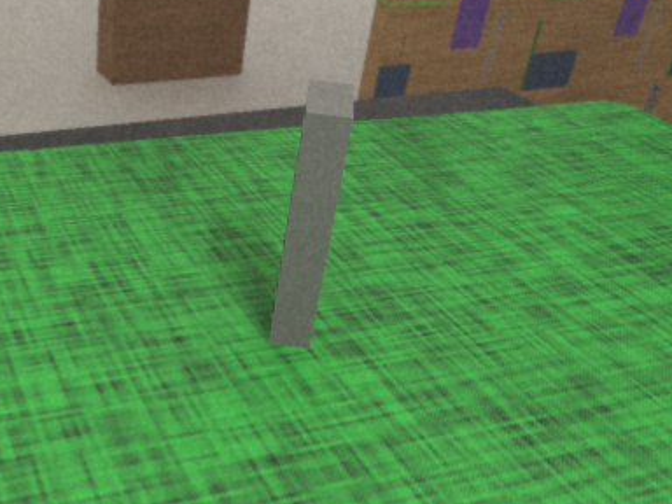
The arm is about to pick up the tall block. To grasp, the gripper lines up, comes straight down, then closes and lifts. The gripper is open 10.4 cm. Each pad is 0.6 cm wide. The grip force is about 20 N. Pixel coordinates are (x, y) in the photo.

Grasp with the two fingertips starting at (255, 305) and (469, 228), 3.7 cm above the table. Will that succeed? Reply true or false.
false
